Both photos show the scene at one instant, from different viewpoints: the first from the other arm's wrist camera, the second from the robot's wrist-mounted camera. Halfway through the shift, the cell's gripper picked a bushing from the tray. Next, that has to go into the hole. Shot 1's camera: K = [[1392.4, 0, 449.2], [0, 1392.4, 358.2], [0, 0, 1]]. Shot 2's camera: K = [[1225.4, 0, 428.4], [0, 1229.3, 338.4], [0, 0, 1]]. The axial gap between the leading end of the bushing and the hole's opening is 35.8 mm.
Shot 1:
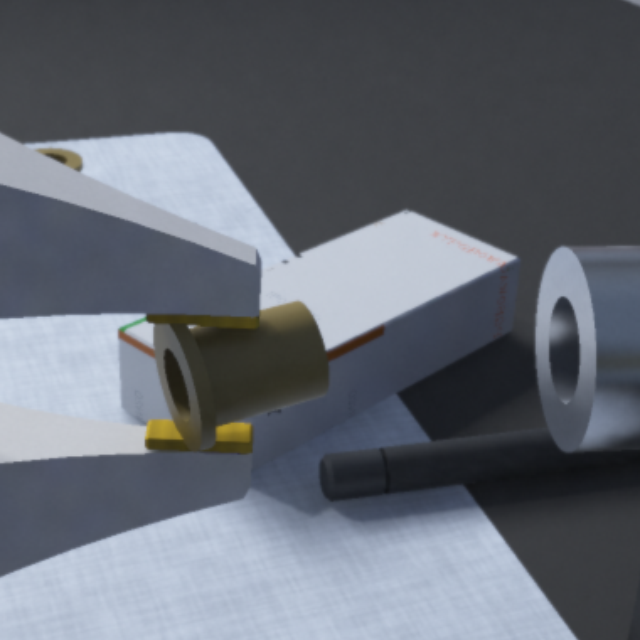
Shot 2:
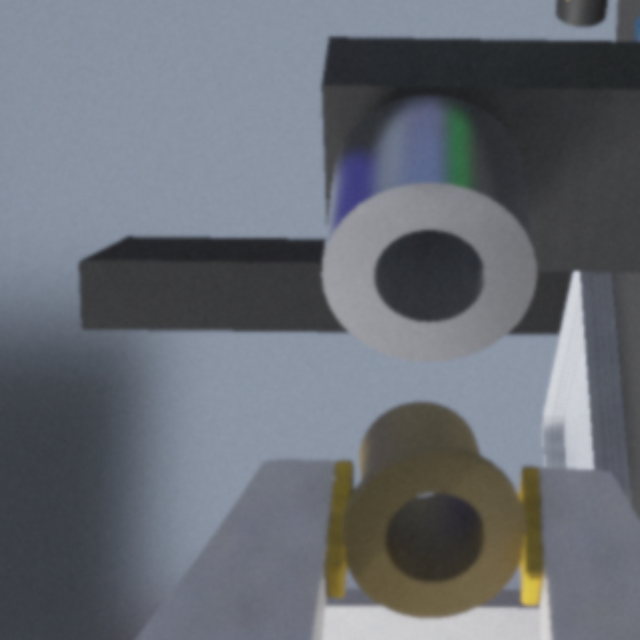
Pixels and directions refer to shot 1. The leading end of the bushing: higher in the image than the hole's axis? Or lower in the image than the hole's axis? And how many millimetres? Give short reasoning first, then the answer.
Leading end at [308, 349], hole at [563, 349]
Gap along the axis ≈ 35.8 mm
Pushed straight in, it lands at [565, 341]
Its miss has a component of 7.9 px toward the top of the picture
Scale that way ≈ 7.16 px/mm
Offset = 7.9 / 7.16 = 1.1 mm
So: 1.1 mm higher

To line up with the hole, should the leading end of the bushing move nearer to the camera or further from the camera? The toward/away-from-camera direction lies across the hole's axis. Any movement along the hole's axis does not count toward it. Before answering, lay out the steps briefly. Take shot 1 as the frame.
Shot 1: leading end at [308, 349], hole at [563, 349]
Shot 2: leading end at [418, 457], hole at [429, 277]
Let g be the gap along the axis, d the offset away from shot 1's camera, and s the offset downward in shot 1
s ≈ -1.1 mm
In shot 1 it looks 34.0 mm out along the axis: 0.96 g + 0.29 d = 34.0
In shot 2 it looks 19.8 mm out along the axis: 0.56 g + 0.72 d - 0.41 s = 19.8
Solving: g = 35.7 mm, d = -0.9 mm
So: Further

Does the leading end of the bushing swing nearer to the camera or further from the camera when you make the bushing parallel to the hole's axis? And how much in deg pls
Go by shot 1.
12 degrees nearer

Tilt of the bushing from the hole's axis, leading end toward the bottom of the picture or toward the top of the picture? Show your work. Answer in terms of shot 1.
Leading end at [308, 349]
10 mm back along its center line: [238, 368]
If it were straight, that would be at [233, 351]
The difference has a component of 17.1 px toward the bottom of the picture
At about 7.59 px/mm, that's 17.1 / 7.59 = 2.3 mm
Its rear end leans asin(2.3 / 10) = 13° that way, so its leading end points toward the top of the picture
So: Up

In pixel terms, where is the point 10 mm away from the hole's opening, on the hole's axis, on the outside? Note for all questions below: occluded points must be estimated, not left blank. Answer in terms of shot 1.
[494, 351]

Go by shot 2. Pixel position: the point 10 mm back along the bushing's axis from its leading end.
[427, 498]

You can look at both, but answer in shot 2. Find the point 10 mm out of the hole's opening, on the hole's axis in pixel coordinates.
[429, 321]

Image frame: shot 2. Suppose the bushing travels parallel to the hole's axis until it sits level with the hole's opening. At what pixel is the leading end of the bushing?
[419, 276]
